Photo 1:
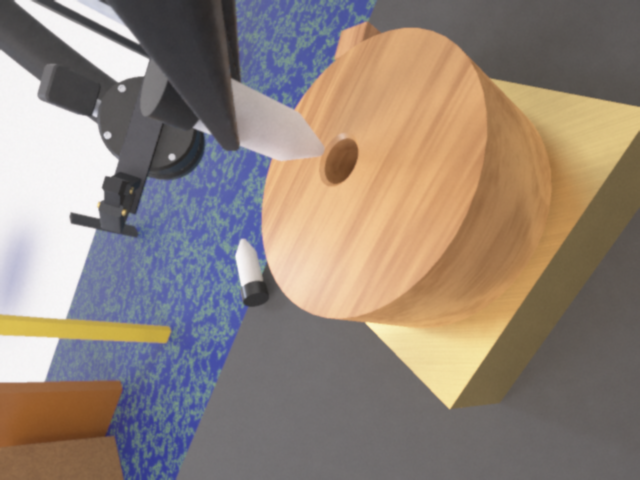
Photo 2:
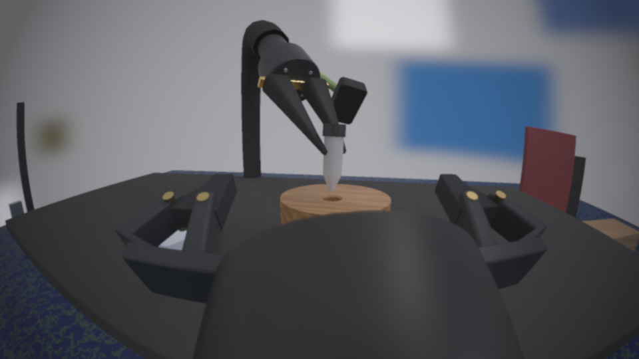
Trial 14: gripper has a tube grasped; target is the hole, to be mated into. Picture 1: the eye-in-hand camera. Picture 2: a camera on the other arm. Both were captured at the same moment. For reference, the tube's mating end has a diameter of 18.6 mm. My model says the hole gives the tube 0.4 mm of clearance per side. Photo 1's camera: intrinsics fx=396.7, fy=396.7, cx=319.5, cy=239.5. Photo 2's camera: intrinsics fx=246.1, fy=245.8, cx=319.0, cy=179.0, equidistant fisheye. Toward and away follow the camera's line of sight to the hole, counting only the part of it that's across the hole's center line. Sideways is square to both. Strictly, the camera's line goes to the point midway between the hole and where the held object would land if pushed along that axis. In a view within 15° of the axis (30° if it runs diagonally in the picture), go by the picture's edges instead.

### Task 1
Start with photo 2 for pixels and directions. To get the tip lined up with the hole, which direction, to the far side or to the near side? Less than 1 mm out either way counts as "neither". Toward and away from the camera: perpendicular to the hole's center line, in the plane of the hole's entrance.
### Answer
far side
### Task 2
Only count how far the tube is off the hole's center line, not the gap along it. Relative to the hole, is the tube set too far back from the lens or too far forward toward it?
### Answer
Too far forward toward the lens, 2 mm.
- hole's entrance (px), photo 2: (331, 197)
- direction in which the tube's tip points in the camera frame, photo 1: [0.73, 0.17, 0.67]
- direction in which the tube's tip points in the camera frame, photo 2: [-0.04, 0.98, 0.17]
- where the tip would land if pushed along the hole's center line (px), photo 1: (335, 157)
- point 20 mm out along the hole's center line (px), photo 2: (332, 178)
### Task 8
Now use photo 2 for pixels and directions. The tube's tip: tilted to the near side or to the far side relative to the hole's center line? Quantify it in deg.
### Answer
2° to the near side
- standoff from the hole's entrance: 0.008 m
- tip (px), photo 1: (320, 150)
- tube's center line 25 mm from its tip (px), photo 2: (332, 165)
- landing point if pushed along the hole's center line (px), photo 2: (331, 198)
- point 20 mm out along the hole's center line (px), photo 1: (299, 141)
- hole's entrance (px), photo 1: (338, 159)
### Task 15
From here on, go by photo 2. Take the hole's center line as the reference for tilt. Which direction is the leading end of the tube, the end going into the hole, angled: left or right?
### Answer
left
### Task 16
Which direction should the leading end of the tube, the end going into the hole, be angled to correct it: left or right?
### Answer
right
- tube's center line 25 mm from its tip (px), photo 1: (268, 128)
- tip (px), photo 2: (331, 190)
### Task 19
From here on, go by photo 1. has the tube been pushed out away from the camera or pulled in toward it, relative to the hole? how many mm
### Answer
pushed out away from the camera, 2 mm
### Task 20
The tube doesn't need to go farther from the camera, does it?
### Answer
No, it doesn't.
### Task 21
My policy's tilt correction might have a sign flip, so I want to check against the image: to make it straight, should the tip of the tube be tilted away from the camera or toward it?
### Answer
The tip should be tilted toward the camera.
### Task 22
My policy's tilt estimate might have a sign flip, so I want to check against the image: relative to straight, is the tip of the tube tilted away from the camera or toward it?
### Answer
The tip is tilted away from the camera.
